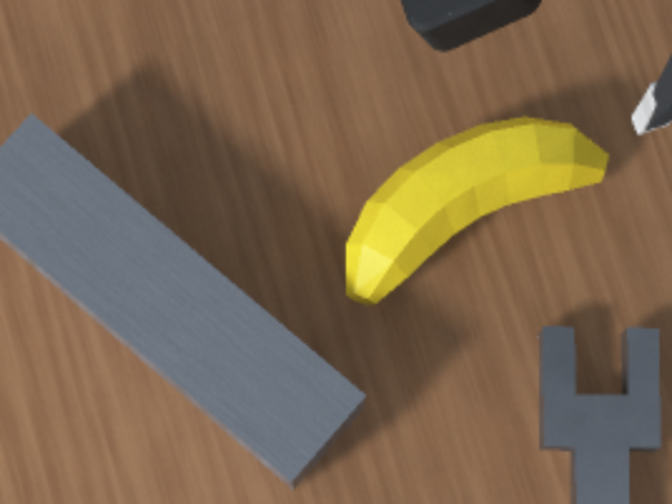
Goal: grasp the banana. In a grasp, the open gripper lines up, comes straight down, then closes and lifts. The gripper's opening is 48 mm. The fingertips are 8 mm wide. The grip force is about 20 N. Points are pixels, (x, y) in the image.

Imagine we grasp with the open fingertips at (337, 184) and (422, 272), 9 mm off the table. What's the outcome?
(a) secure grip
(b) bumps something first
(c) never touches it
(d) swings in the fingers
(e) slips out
a
